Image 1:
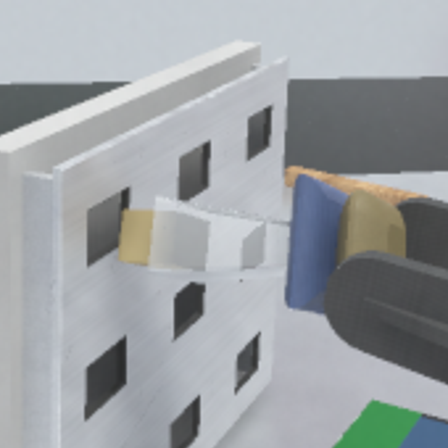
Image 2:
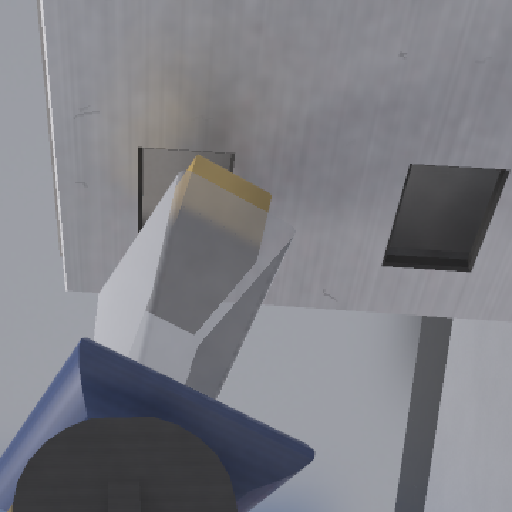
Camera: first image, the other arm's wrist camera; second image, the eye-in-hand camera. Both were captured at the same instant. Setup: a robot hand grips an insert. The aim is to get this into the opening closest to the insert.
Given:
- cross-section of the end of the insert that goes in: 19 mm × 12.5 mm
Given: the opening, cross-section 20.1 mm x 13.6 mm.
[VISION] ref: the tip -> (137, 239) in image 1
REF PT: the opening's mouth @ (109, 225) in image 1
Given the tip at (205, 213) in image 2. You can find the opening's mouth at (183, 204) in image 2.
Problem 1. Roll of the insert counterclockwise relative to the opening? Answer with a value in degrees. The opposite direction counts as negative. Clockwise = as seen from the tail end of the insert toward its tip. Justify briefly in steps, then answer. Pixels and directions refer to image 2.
Across its tip, its midline runs from (171, 194) to (239, 230)
Matched to the opening, that would run from (167, 207) to (244, 219)
So it's rolled about 25° clockwise
Answer: -25
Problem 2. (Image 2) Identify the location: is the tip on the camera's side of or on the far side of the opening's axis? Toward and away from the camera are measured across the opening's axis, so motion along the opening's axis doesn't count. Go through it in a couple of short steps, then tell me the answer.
Image 2: tip at (205, 213), opening at (183, 204)
Image 1: tip at (137, 239), opening at (109, 225)
Let g be the gap along the axis, d the offset away from image 2's camera, and s the offset to the right in image 2
s ≈ 3.5 mm
In image 2 it looks 1.0 mm out along the axis: 0.66 g + 0.75 d - 0.01 s = 1.0
In image 1 it looks 7.6 mm out along the axis: 0.89 g - 0.42 d + 0.17 s = 7.6
Solving: g = 6.0 mm, d = -3.9 mm
Answer: Camera's side
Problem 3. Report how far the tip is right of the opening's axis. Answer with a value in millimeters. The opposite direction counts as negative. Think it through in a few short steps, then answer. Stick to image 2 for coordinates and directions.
Tip at (205, 213), opening at (183, 204)
Gap along the axis ≈ 6.0 mm
Pushed straight in, it lands at (207, 186)
Its miss has a component of 22.4 px right
Scale that way ≈ 6.36 px/mm
Offset = 22.4 / 6.36 = 3.5 mm
Answer: 3.5
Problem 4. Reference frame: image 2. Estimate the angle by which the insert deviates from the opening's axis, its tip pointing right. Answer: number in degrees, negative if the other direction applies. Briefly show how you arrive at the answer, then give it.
Tip at (205, 213)
30 mm back along its center line: (163, 360)
If it were straight, that would be at (192, 364)
The difference has a component of 30.1 px left
At about 7.45 px/mm, that's 30.1 / 7.45 = 4.0 mm
Its tail end leans asin(4.0 / 30) = 8° that way, so its tip points right
Answer: 8
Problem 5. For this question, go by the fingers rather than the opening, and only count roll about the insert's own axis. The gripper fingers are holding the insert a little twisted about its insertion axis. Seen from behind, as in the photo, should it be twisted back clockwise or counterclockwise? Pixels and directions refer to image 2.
Counterclockwise
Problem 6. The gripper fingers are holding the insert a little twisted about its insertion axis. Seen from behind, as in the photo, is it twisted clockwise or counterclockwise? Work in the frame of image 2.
Clockwise
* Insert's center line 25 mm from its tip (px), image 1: (230, 244)
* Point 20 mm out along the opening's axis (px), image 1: (182, 240)
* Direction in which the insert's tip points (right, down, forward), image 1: [-0.92, 0.00, 0.39]
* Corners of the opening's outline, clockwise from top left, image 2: (141, 150), (231, 155), (222, 253), (141, 247)
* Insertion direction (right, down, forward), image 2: [0.10, -0.80, 0.59]
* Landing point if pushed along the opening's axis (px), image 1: (116, 234)
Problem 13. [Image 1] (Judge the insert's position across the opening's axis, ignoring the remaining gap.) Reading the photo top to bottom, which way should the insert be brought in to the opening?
Toward the top
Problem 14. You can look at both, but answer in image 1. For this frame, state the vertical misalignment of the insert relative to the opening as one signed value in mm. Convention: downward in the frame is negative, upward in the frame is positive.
-1.8 mm
